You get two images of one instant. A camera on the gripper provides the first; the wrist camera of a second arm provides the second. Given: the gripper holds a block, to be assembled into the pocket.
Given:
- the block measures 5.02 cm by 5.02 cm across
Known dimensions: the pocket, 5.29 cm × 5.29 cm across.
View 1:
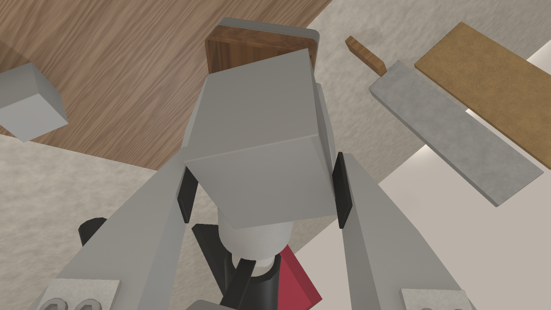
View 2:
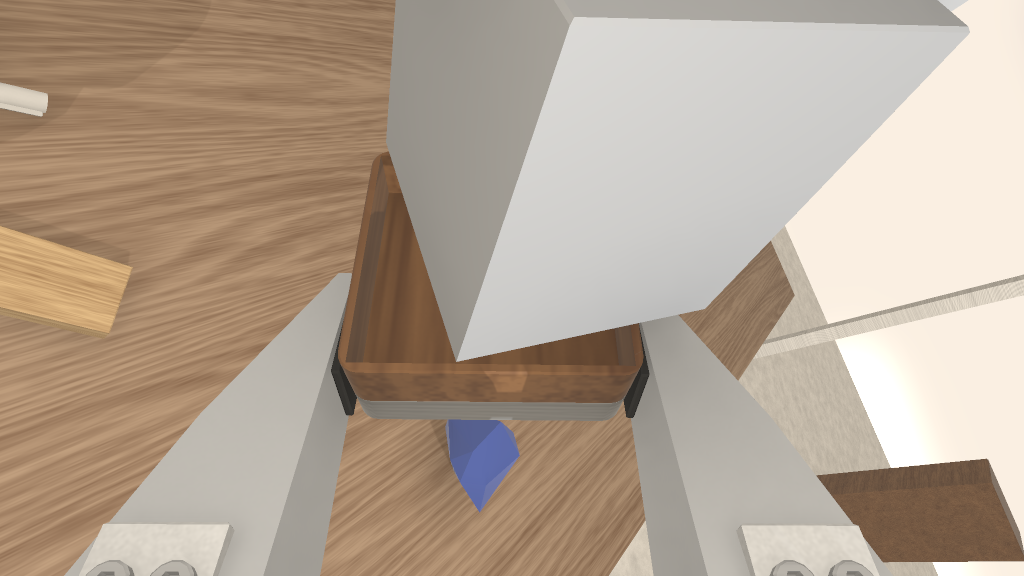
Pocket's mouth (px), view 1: (258, 91)
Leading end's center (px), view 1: (271, 102)
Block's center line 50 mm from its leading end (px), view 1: (269, 173)
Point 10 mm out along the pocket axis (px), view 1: (253, 102)
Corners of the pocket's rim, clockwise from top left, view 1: (207, 39), (311, 55), (300, 134), (217, 119)
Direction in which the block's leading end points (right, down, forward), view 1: [0.01, -0.73, 0.69]
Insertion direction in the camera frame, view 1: [0.21, -0.72, 0.67]
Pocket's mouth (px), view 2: (493, 248)
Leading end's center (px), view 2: (541, 225)
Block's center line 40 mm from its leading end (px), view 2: (618, 43)
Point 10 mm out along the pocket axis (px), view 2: (494, 216)
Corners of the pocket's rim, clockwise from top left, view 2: (381, 155), (607, 160), (635, 365), (345, 362)
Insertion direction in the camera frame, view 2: [-0.04, 0.55, 0.84]
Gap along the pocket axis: 0.0075 m
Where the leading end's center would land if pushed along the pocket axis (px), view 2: (538, 248)
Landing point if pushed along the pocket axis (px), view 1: (274, 94)
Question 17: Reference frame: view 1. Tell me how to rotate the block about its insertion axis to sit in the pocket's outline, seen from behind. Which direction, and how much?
Clockwise, 19 degrees
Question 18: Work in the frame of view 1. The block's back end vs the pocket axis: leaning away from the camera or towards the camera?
Towards
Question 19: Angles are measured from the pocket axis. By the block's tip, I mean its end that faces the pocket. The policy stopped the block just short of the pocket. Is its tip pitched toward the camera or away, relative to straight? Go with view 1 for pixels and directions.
Its tip is pitched away from the camera.
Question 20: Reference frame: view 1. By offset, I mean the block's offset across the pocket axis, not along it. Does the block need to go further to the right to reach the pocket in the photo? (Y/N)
N
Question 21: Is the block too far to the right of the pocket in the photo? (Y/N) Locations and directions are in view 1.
Y
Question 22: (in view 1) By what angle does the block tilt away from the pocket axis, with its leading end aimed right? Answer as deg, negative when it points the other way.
-10
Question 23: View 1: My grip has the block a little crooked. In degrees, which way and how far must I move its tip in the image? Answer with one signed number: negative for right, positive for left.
-10°
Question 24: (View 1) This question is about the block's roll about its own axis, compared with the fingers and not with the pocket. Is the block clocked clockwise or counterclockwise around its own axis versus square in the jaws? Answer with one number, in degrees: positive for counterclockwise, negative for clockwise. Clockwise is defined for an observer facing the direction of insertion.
19
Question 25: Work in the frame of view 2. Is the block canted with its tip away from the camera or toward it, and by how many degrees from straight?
Tip toward the camera, 2°
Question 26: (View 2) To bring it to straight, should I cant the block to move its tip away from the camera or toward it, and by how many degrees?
Tip away from the camera, 2°
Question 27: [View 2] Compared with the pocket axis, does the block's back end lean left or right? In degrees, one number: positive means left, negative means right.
-11
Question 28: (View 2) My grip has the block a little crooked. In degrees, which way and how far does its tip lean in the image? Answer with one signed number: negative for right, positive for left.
11°
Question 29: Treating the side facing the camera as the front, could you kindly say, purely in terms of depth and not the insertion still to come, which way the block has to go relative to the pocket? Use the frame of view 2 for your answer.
Toward the front
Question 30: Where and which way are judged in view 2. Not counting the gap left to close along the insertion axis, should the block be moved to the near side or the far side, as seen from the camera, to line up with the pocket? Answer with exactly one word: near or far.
near
